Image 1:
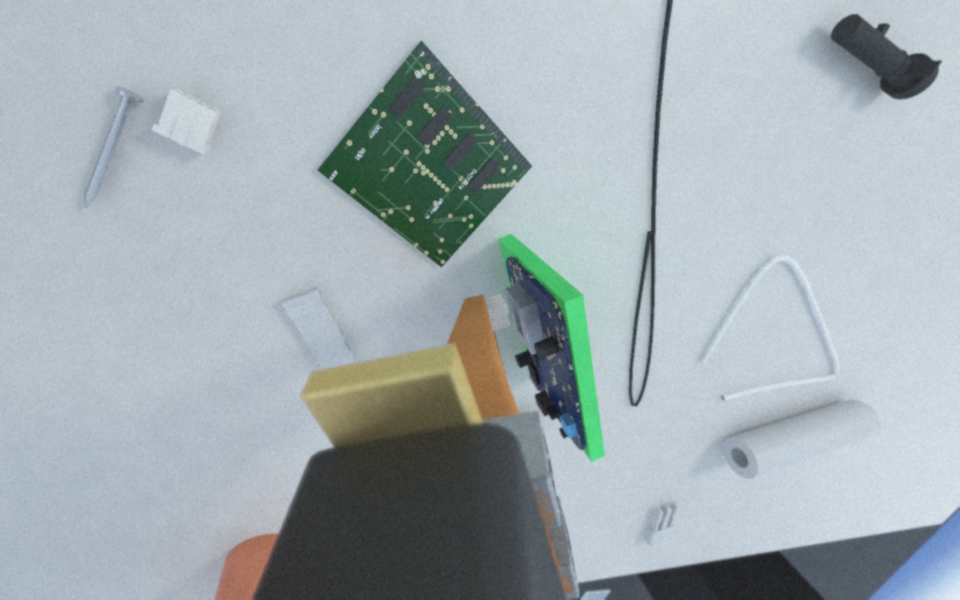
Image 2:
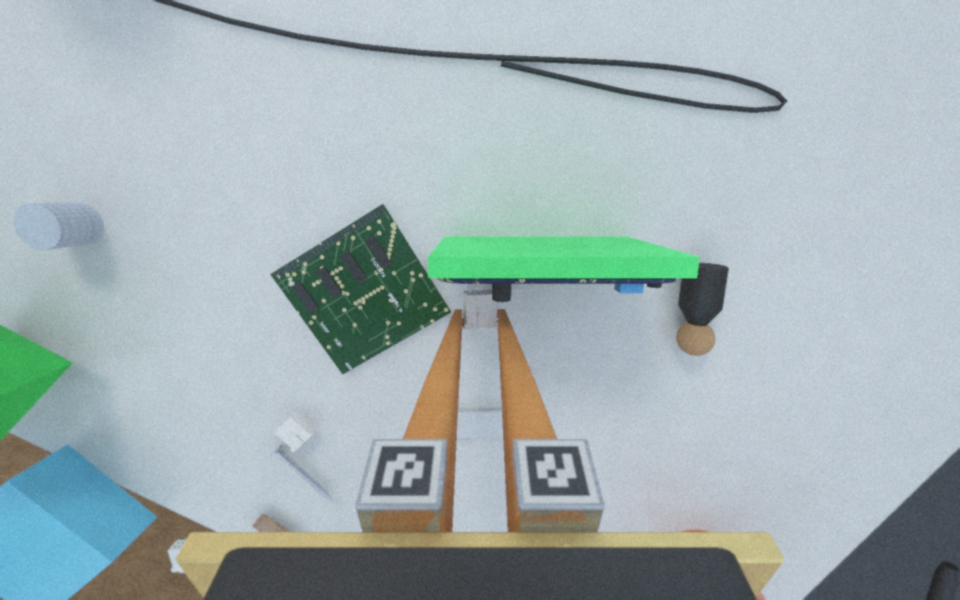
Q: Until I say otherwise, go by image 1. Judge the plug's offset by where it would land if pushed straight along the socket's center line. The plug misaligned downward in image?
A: No
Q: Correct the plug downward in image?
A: Yes
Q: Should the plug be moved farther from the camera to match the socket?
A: Yes
